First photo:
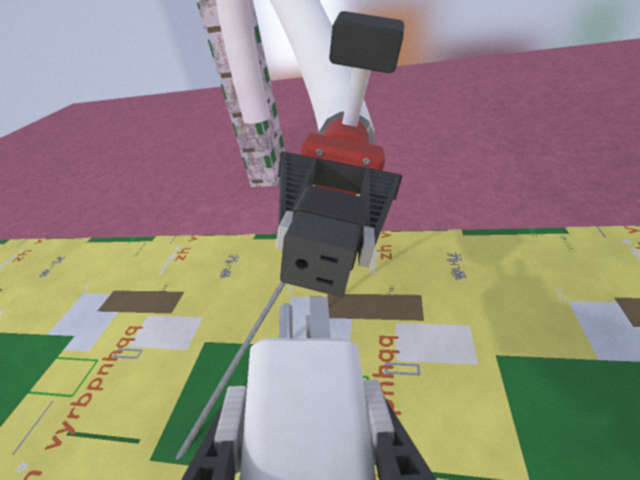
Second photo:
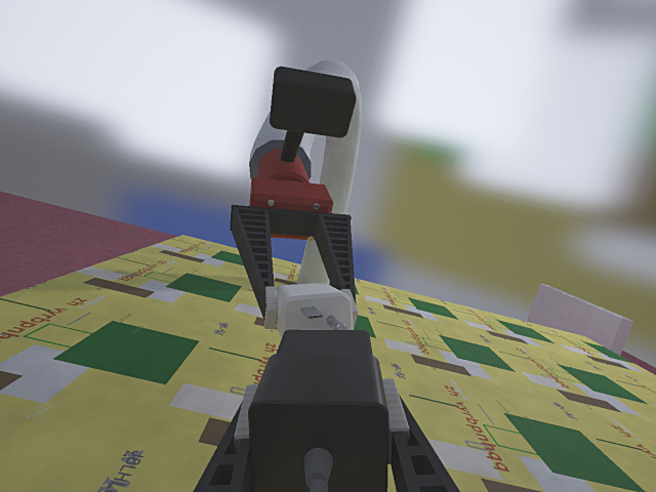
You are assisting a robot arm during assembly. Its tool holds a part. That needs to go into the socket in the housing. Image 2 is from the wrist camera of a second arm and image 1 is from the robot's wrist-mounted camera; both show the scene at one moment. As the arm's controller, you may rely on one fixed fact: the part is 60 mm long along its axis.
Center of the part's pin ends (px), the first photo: x=302, y=306
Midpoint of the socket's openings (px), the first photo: x=315, y=267
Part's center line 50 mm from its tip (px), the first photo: x=306, y=468
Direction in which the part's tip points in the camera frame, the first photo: [-0.05, -0.73, 0.68]
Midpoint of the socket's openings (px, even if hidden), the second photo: x=326, y=366
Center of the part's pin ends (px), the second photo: x=328, y=330
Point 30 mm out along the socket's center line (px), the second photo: x=329, y=329
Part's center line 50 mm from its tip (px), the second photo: x=305, y=308
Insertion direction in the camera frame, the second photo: [-0.04, 0.18, -0.98]
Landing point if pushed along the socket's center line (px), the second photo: x=325, y=360
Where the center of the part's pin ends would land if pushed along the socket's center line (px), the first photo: x=316, y=264
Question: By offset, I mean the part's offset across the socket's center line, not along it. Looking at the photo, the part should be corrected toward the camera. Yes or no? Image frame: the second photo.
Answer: No
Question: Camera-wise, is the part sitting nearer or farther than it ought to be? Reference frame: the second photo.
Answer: nearer
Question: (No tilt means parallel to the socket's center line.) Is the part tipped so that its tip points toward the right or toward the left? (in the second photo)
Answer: Its tip points toward the right.
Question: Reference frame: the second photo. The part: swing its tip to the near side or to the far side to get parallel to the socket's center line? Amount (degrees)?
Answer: Far side, 12 degrees
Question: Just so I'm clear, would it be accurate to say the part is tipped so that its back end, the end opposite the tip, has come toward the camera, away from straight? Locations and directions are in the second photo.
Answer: No
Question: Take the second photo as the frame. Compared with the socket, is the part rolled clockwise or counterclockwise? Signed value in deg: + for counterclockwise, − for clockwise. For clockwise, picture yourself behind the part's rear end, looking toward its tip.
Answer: -1
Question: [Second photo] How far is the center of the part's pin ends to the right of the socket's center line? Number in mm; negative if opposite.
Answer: -1
